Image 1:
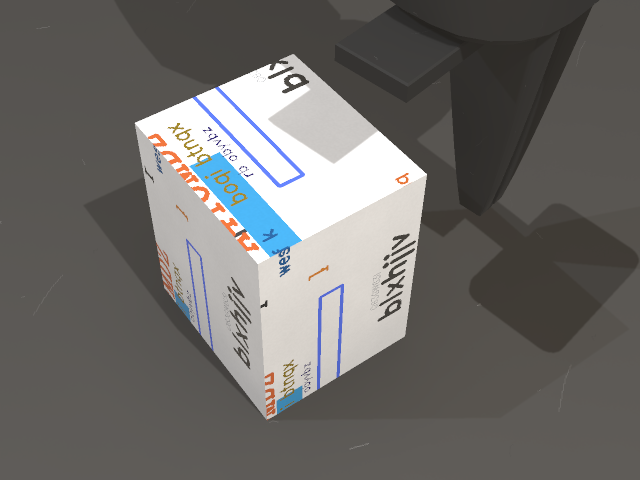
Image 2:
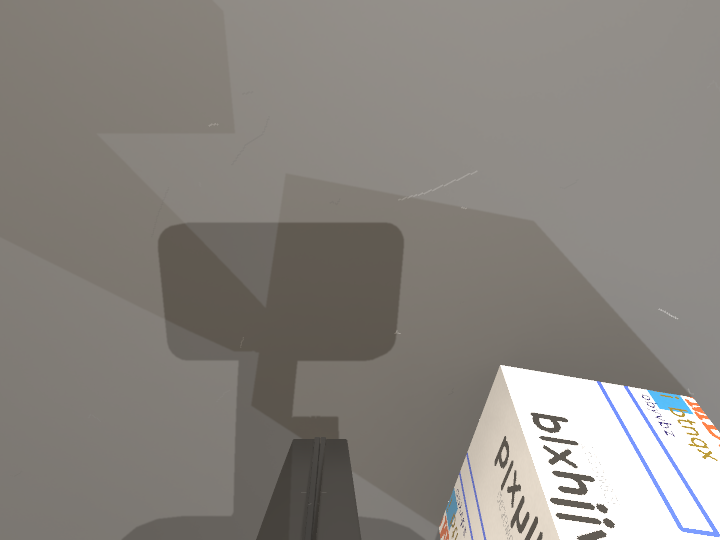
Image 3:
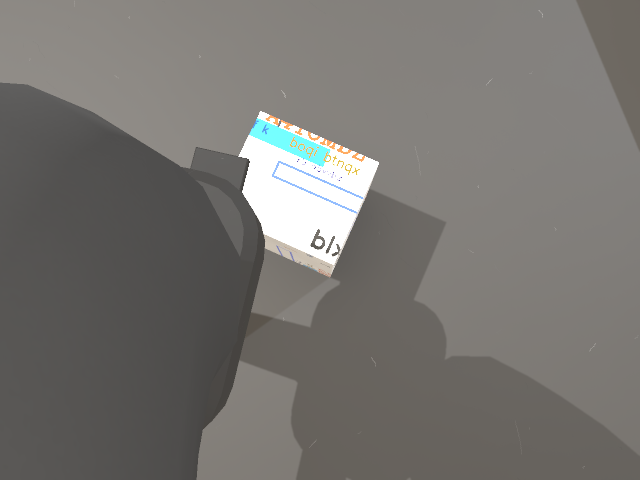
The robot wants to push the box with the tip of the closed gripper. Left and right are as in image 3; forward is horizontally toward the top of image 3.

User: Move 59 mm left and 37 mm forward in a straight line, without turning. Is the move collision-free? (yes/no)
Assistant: yes
